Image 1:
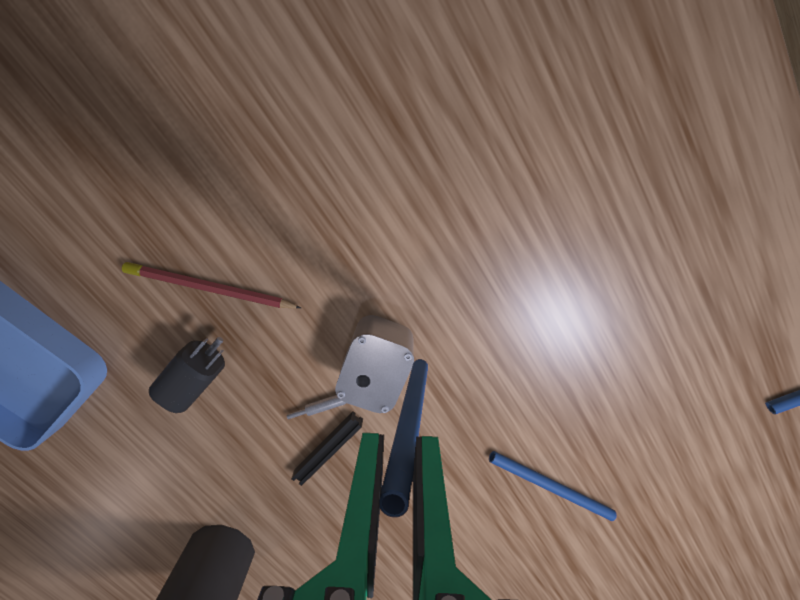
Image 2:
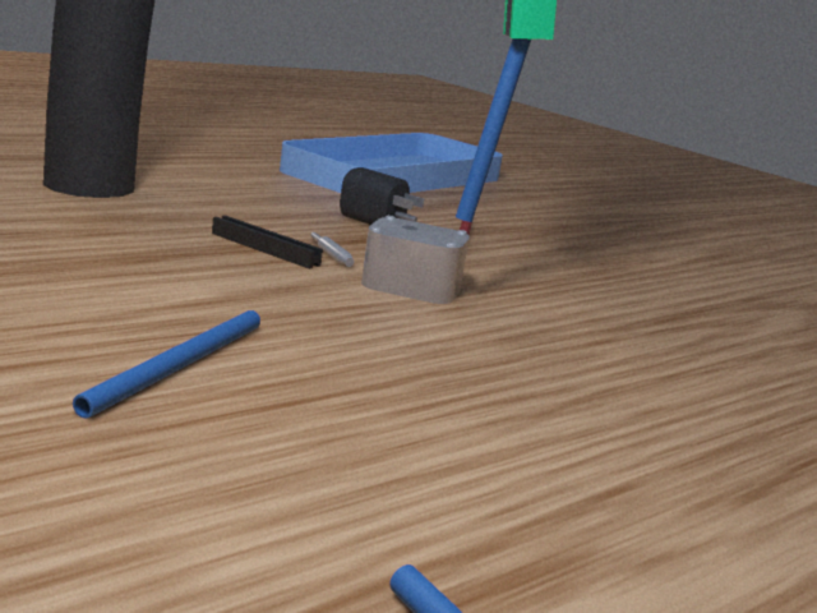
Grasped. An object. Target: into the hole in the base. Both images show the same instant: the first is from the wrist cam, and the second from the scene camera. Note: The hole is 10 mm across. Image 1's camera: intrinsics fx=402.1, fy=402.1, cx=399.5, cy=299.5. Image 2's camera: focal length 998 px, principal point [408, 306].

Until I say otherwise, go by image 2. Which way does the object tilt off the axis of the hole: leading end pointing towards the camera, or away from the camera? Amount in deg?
7° towards
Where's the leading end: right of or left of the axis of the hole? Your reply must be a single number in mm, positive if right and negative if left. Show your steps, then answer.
Leading end at [463, 219], hole at [410, 227]
Gap along the axis ≈ 17.9 mm
Pushed straight in, it lands at [458, 250]
Its miss has a component of 50.8 px right
Scale that way ≈ 1.77 px/mm
Offset = 50.8 / 1.77 = 28.7 mm
Final answer: 28.7
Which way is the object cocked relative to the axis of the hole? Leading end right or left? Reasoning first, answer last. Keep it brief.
Leading end at [463, 219]
50 mm back along its center line: [492, 130]
If it were straight, that would be at [479, 128]
The difference has a component of 13.7 px right
At about 1.89 px/mm, that's 13.7 / 1.89 = 7.2 mm
Its back end leans asin(7.2 / 50) = 8° that way, so its leading end points left
Final answer: left
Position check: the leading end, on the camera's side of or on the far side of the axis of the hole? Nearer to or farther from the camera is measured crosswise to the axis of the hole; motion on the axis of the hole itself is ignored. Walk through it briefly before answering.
Image 2: leading end at [463, 219], hole at [410, 227]
Image 1: leading end at [420, 366], hole at [363, 381]
Let g be the gap along the axis, d the offset away from image 2's camera, and s the offset to the right in image 2
s ≈ 28.7 mm
In image 2 it looks 8.9 mm out along the axis: 0.97 g + 0.25 d - 0.01 s = 8.9
In image 1 it looks 32.3 mm across the axis (right is positive): -1.0 d - 0.01 s = 32.3
Solving: g = 17.9 mm, d = -32.6 mm
Final answer: camera's side
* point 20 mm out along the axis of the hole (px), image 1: [359, 398]
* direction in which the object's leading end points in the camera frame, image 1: [0.12, -0.19, 0.98]
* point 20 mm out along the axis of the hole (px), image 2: [415, 194]
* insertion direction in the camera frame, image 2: [-0.15, 0.93, 0.33]
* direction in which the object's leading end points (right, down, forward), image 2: [-0.30, 0.93, 0.20]
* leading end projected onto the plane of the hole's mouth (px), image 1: [419, 352]
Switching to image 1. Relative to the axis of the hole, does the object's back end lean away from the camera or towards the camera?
towards
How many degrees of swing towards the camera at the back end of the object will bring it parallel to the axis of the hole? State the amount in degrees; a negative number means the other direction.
-9
